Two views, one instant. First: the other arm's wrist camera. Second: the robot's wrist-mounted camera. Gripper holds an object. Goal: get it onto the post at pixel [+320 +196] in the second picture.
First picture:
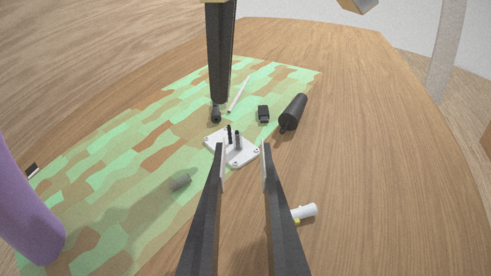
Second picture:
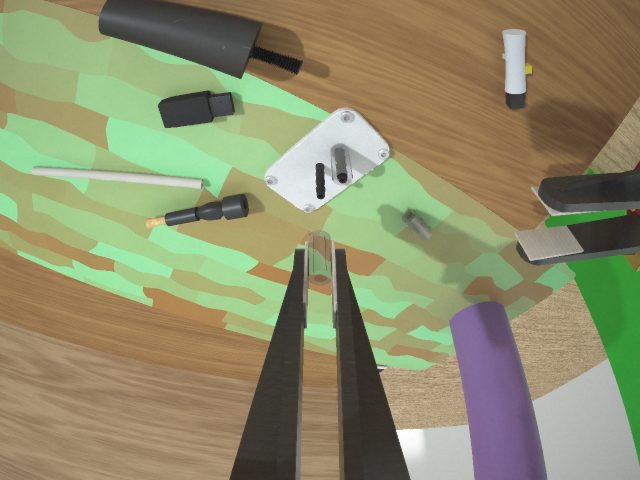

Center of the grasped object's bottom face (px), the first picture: (221, 107)
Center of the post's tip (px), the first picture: (228, 125)
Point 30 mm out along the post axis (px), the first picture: (226, 103)
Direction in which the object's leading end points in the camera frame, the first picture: [0.05, 0.78, 0.63]
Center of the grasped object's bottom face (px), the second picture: (319, 237)
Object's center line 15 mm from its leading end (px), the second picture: (319, 261)
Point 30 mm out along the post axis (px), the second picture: (322, 237)
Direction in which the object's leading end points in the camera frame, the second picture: [-0.02, -0.74, 0.67]
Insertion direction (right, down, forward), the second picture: [-0.02, -0.74, 0.67]
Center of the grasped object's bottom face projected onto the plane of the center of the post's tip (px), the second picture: (318, 204)
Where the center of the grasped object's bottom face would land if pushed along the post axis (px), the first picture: (224, 124)
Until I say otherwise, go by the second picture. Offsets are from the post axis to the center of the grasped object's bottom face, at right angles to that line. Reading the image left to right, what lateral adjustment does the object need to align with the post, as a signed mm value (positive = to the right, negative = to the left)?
+1 mm
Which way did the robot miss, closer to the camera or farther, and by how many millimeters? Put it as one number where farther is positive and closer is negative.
+6 mm
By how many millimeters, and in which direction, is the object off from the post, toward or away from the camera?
6 mm away from the camera
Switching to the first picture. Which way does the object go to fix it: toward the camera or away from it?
Toward the camera, 2 mm.
